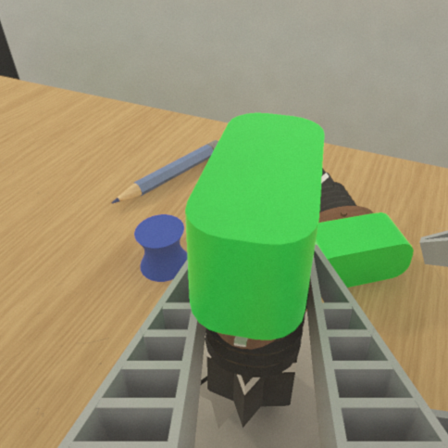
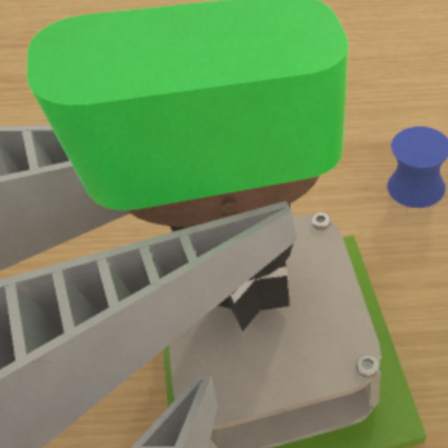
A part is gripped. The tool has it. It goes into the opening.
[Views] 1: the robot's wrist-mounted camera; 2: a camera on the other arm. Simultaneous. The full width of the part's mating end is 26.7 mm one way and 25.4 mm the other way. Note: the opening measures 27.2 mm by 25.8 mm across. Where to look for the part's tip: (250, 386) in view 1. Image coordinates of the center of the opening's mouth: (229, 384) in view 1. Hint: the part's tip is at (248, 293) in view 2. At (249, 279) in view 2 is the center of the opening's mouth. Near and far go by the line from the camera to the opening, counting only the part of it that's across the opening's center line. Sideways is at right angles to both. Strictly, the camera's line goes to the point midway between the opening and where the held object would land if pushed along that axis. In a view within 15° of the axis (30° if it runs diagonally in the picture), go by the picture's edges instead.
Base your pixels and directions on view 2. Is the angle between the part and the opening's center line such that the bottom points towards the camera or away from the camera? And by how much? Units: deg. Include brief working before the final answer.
If it were straight, the part would be seen about 34° from end-on
It's seen about 32° from end-on
Its upper end leans 34 - 32 = 2° towards the camera, so its bottom points away from the camera
=> Away, 2°

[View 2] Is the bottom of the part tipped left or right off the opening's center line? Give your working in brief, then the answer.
Bottom at (248, 293)
50 mm back along its center line: (224, 182)
If it were straight, that would be at (209, 179)
The difference has a component of 13.1 px right
At about 4.37 px/mm, that's 13.1 / 4.37 = 3.0 mm
Its upper end leans asin(3.0 / 50) = 3° that way, so its bottom points left
=> Left

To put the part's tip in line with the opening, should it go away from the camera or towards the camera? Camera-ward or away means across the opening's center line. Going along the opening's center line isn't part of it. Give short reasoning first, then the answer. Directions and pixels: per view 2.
View 2: bottom at (248, 293), opening at (249, 279)
View 1: bottom at (250, 386), opening at (229, 384)
Let g be the gap along the axis, d the offset away from view 2's camera, and s the offset to the right in view 2
s ≈ -1.6 mm
In view 2 it looks -4.3 mm out along the axis: 0.59 g + 0.81 d + 0.01 s = -4.3
In view 1 it looks 6.9 mm across the axis (right is positive): -0.98 d + 0.2 s = 6.9
Solving: g = 2.9 mm, d = -7.4 mm
=> Away
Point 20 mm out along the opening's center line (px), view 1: (227, 349)
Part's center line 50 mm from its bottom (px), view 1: (258, 275)
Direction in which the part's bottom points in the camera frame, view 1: [-0.05, 0.85, 0.52]
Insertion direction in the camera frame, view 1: [0.00, 0.82, 0.57]
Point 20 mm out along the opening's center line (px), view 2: (236, 241)
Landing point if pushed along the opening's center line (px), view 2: (250, 298)
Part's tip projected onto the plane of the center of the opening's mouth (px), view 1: (250, 391)

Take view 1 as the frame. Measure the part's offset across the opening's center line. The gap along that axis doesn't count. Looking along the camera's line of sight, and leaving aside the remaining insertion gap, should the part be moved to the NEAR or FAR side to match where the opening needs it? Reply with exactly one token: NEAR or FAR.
FAR

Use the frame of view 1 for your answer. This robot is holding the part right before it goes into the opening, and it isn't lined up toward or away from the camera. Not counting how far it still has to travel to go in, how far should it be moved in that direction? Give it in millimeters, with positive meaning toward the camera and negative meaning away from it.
-2.8 mm
